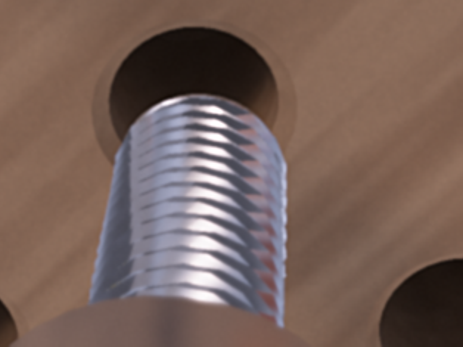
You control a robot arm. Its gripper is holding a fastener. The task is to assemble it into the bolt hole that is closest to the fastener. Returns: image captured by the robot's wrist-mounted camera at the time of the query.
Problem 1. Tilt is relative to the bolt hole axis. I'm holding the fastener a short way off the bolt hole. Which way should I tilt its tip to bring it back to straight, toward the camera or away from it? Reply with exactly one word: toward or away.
toward

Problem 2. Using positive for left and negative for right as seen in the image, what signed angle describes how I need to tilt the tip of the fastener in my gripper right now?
5.0°

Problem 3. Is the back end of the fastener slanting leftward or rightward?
It slants leftward.

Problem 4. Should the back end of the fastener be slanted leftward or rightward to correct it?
It should be slanted rightward.
